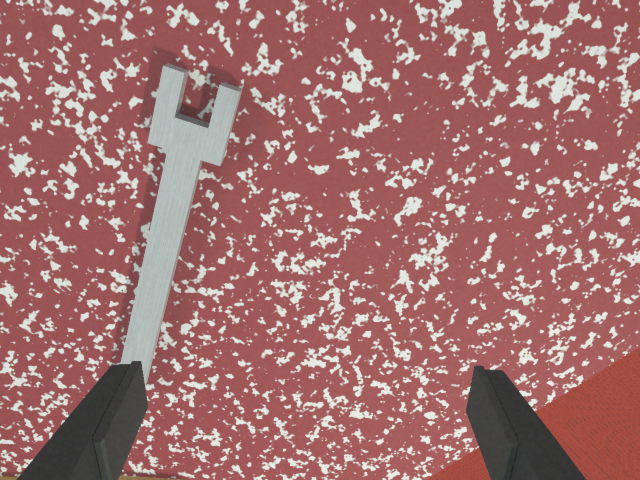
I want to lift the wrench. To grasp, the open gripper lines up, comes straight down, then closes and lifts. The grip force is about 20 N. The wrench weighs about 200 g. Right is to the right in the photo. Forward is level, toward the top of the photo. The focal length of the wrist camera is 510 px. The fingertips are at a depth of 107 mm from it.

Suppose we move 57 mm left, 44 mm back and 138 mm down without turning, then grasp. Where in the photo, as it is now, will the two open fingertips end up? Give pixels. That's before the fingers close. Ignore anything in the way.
[127, 265] and [266, 267]

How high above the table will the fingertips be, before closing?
6 mm

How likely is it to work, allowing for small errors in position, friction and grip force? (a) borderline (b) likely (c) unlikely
b
